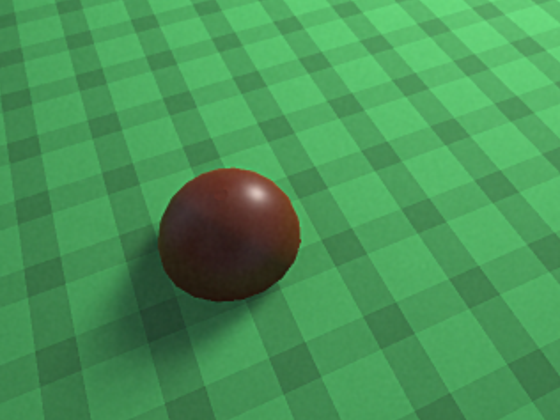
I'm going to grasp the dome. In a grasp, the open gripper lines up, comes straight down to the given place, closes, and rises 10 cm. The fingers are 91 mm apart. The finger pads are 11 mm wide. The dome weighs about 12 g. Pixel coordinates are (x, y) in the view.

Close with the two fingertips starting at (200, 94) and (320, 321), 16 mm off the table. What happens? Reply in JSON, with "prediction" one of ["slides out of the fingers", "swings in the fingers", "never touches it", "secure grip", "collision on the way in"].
{"prediction": "slides out of the fingers"}
